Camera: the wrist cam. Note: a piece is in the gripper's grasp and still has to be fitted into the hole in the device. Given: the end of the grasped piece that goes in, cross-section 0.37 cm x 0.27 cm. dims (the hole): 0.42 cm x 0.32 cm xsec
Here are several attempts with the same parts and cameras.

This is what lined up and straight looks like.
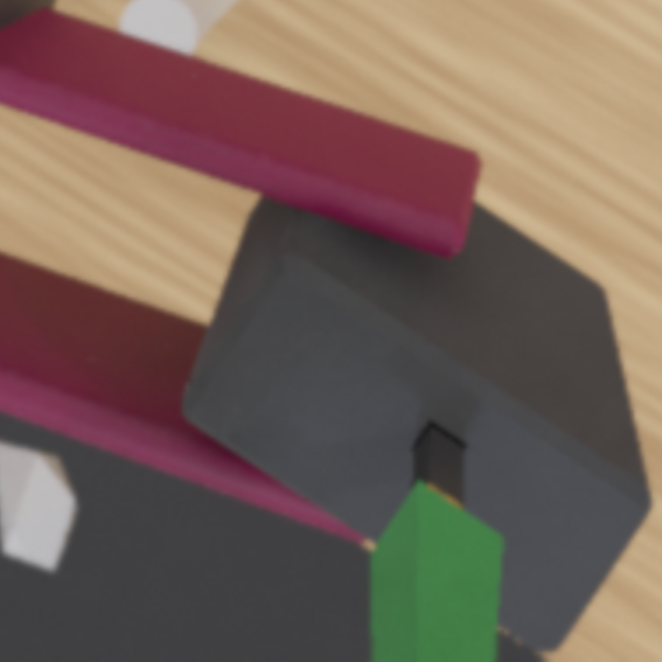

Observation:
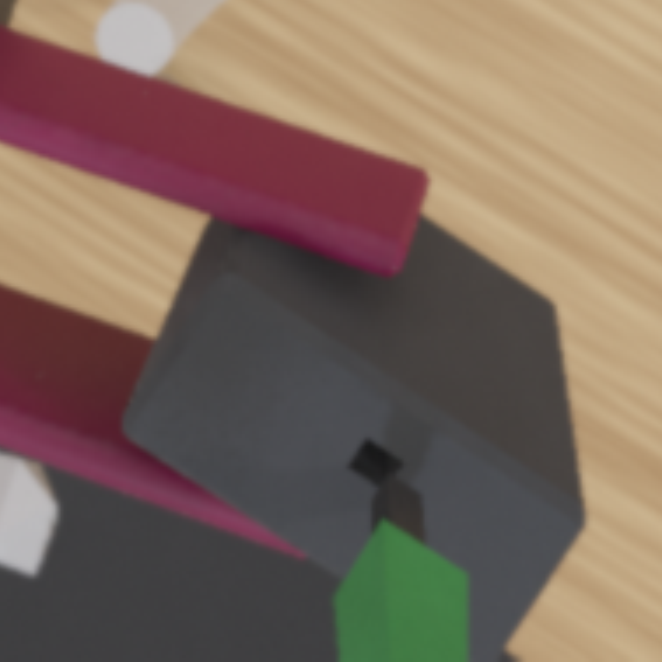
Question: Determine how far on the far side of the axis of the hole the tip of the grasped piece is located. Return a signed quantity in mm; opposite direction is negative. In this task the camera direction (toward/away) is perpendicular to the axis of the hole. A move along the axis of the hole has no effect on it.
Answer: 1

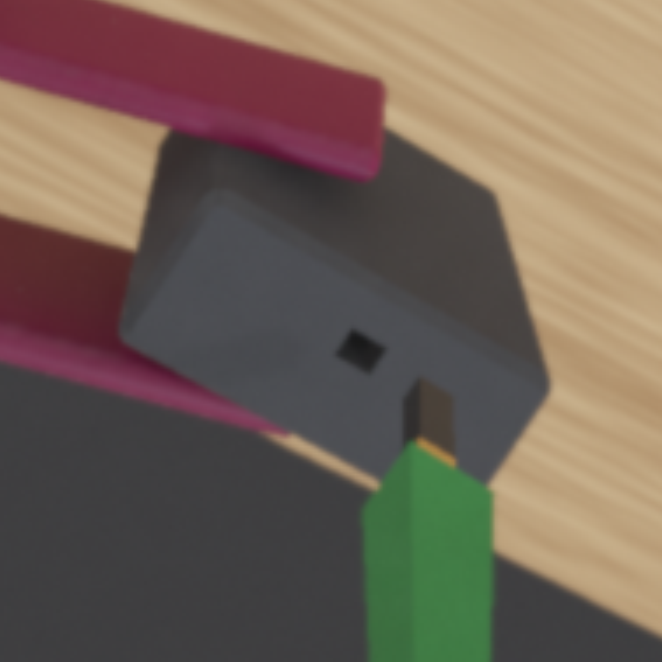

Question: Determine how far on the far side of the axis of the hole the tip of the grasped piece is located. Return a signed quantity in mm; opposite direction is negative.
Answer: -3
